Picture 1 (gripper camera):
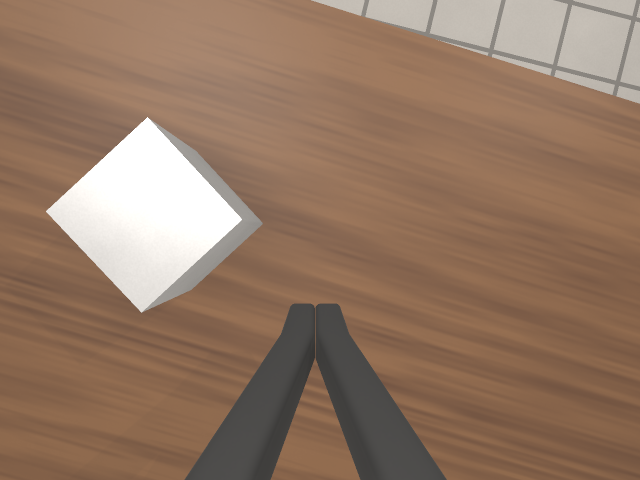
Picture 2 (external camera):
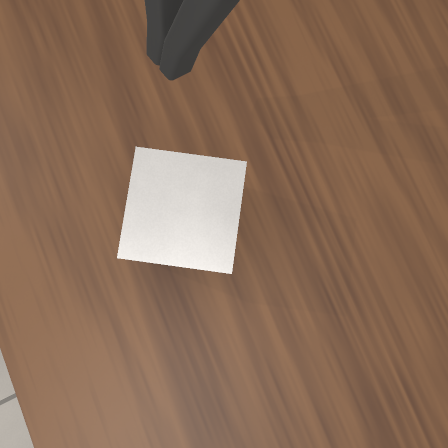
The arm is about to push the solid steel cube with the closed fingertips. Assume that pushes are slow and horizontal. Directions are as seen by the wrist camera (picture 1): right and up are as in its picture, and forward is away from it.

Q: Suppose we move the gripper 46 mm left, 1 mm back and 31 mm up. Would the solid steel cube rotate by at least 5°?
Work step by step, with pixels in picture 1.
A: The push goes from (315, 319) to (189, 236).
In picture 1, it goes mostly left.
The center of mass is at (173, 218). Projected to the push's height, it's at (154, 216).
The push's line passes through the center of mass.
Pushing left, through the center of mass, slides it with almost no turn.
Answer: No

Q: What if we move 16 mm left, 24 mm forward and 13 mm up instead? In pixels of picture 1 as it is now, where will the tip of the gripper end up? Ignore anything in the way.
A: (279, 276)

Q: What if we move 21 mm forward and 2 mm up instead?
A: (315, 302)
